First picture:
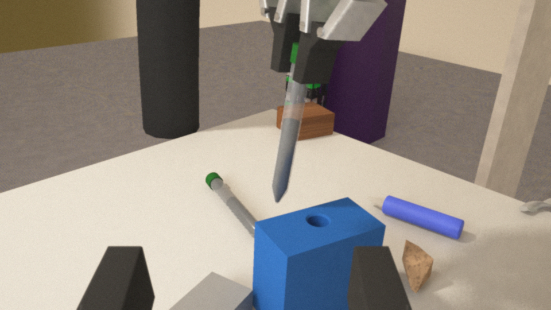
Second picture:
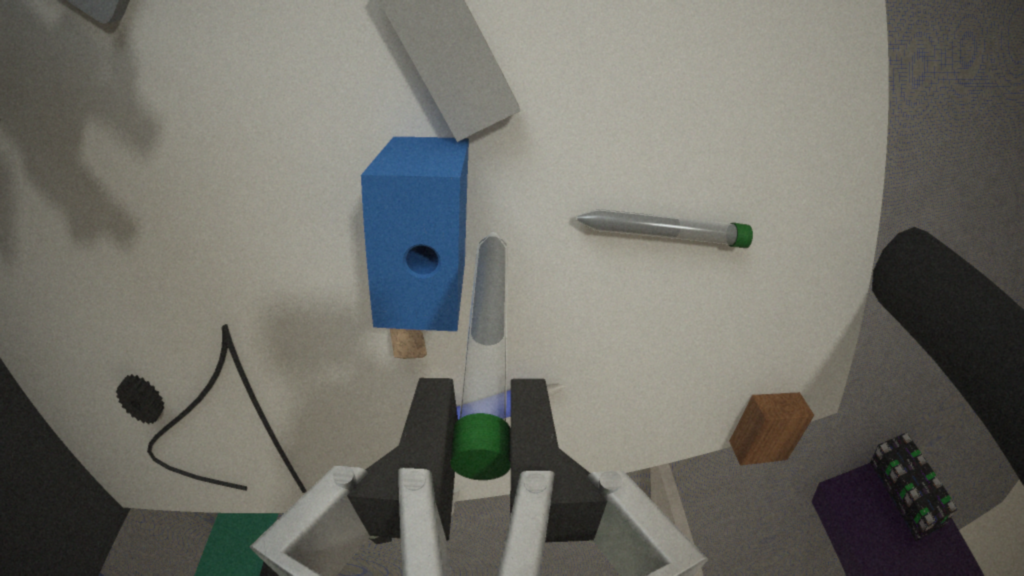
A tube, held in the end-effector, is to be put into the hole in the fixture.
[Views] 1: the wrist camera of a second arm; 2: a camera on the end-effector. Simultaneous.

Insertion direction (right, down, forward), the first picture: [-0.05, 0.90, 0.43]
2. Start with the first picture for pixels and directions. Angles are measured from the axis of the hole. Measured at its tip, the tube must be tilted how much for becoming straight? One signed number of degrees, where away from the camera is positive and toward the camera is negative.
+3°
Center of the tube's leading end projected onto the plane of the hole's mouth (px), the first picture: (276,202)
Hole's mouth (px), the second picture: (421,261)
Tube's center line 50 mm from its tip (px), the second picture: (488,317)
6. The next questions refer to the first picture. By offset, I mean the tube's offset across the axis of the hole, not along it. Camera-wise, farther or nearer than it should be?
Farther
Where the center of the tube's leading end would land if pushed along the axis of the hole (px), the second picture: (493,235)
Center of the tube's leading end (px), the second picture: (493,235)
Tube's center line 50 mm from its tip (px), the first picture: (289,132)
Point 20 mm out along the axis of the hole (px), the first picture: (321,192)
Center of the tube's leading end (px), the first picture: (276,202)
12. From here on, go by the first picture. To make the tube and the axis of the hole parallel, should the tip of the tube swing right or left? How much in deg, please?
Right, 6°
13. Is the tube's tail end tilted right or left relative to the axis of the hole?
Right
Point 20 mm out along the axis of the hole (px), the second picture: (414,286)
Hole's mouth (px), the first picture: (318,219)
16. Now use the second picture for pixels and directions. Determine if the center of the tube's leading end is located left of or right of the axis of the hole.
Right
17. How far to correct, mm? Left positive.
27 mm
